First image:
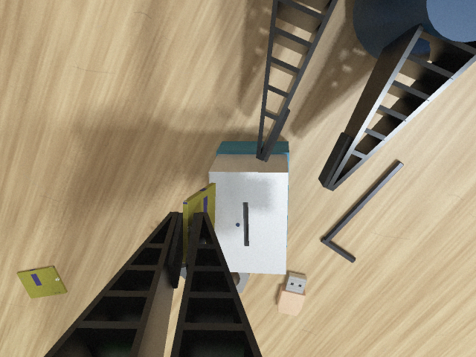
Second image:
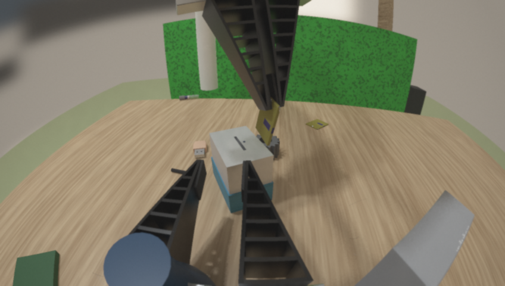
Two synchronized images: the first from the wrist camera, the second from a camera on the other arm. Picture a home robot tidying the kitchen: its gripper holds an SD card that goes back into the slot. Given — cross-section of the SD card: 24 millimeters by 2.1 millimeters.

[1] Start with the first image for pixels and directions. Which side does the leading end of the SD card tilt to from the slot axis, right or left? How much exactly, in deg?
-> right, 10 degrees
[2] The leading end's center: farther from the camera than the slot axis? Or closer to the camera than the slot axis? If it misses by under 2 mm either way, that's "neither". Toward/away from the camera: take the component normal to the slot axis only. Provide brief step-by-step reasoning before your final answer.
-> The first image: leading end at [213, 208], slot at [246, 224]
The second image: leading end at [262, 136], slot at [239, 142]
Let g be the gap along the axis, d the offset away from the first image's camera, and s the offset to the right in the first image
s ≈ -17.0 mm
In the first image it looks -4.5 mm out along the axis: 0.5 g + 0.86 d + 0.09 s = -4.5
In the second image it looks 4.4 mm out along the axis: 0.86 g + 0.51 d - 0.03 s = 4.4
Solving: g = 10.0 mm, d = -9.3 mm
=> closer
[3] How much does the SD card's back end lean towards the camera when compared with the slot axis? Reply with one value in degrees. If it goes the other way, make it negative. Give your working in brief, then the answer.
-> Leading end at [213, 208]
30 mm back along its center line: [187, 231]
If it were straight, that would be at [198, 244]
The difference has a component of 8.6 px closer to the camera
At about 2.27 px/mm, that's 8.6 / 2.27 = 3.8 mm
Its back end leans asin(3.8 / 30) = 7° that way, so its leading end points farther from the camera
=> 7
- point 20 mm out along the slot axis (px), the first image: [241, 247]
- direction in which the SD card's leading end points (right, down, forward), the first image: [0.25, -0.20, 0.95]
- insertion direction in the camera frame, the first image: [0.11, -0.37, 0.92]
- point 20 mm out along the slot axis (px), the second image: [238, 120]
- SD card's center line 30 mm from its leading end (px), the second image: [271, 101]
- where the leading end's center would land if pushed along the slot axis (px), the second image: [261, 147]
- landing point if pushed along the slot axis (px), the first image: [216, 199]
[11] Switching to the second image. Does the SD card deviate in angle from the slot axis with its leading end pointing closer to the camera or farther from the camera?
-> farther
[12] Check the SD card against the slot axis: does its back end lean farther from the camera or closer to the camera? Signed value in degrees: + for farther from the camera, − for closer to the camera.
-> -6
